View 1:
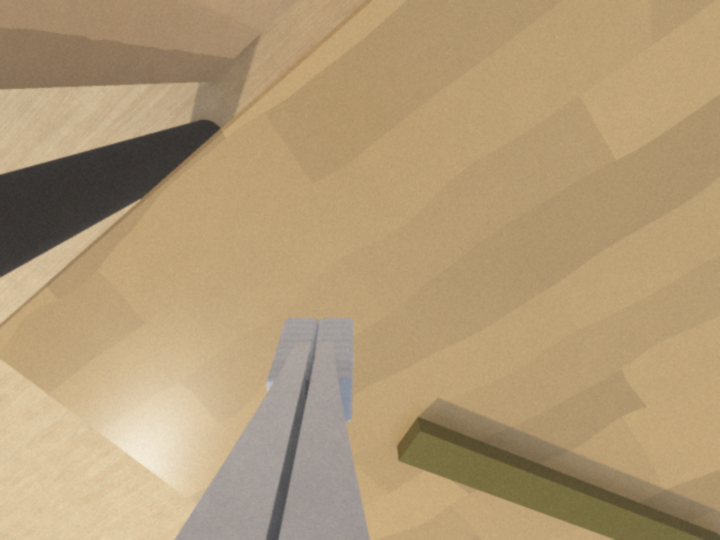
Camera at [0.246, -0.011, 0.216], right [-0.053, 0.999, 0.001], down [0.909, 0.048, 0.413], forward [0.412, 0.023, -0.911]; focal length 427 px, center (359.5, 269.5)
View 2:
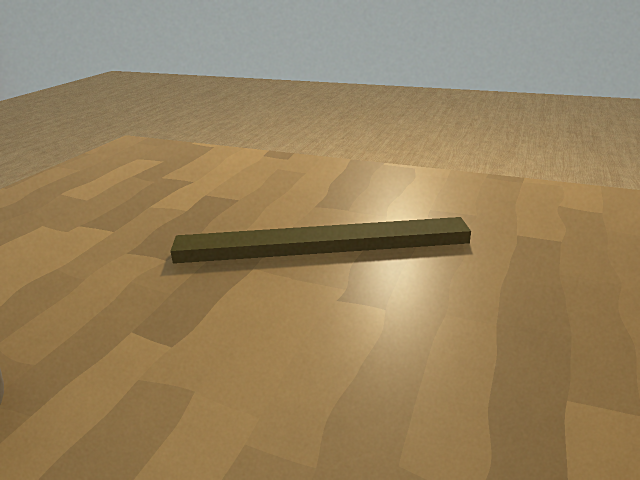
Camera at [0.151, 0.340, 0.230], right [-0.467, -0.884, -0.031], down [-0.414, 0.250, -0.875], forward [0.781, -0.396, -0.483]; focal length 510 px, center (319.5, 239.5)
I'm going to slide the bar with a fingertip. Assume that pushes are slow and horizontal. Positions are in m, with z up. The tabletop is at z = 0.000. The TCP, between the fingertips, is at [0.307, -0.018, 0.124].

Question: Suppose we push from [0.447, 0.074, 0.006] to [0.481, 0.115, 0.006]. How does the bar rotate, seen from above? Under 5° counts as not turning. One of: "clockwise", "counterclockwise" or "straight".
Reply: straight
